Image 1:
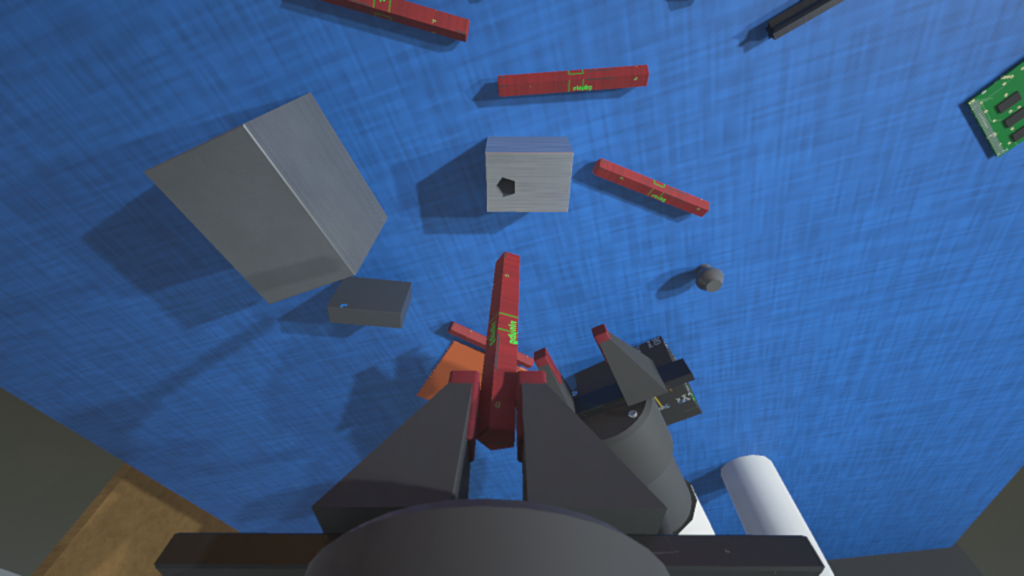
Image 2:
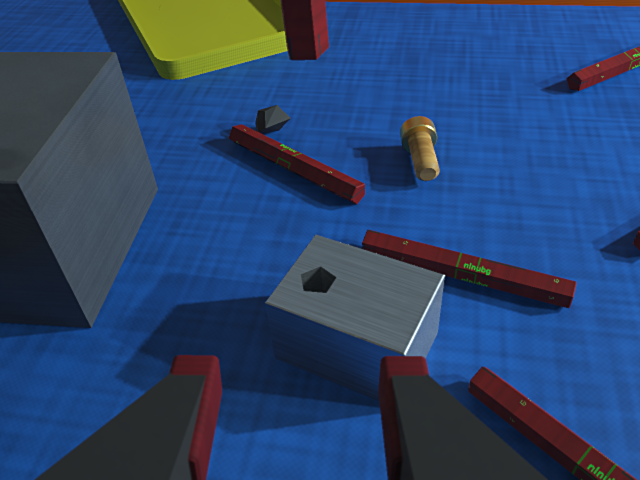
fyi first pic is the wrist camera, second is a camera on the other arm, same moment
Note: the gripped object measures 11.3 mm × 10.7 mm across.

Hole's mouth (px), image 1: (505, 187)
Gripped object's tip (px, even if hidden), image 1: (509, 261)
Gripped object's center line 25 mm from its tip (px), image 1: (506, 296)
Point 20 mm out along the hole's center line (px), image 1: (505, 200)
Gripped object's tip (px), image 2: (306, 52)
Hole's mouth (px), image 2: (317, 280)
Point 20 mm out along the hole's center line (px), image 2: (314, 240)
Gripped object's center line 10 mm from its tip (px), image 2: (302, 14)
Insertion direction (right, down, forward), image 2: [0.06, 0.72, 0.69]
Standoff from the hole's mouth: 87.7 mm
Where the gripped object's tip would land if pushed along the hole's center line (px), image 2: (324, 280)
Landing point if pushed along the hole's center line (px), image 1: (509, 186)
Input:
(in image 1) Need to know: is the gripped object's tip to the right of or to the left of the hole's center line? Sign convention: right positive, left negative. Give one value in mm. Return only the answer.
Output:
2.3
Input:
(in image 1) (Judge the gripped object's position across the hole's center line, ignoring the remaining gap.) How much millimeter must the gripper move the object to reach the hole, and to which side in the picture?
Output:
2.3 mm to the left
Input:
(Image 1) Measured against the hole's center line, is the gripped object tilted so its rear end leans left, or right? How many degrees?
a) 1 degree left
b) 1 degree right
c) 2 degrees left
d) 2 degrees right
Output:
c
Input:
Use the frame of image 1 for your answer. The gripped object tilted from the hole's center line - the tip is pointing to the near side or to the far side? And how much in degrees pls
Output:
0 degrees
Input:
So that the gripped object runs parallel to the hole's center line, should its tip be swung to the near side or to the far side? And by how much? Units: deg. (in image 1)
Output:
0 degrees
